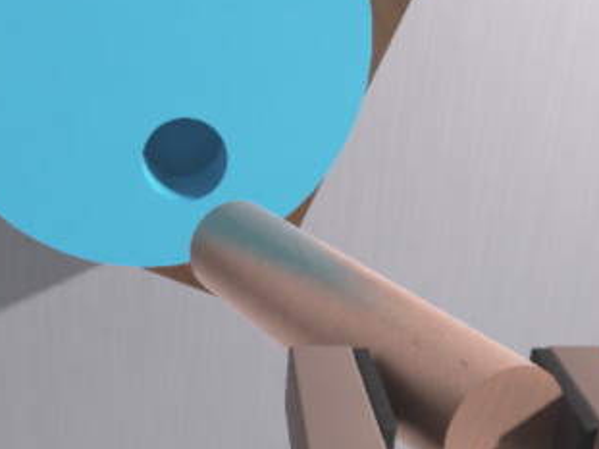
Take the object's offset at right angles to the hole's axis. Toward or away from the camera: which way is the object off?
Away from the camera
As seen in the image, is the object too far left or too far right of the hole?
Too far right
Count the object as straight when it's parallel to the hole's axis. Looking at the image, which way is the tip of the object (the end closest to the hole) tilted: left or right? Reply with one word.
left
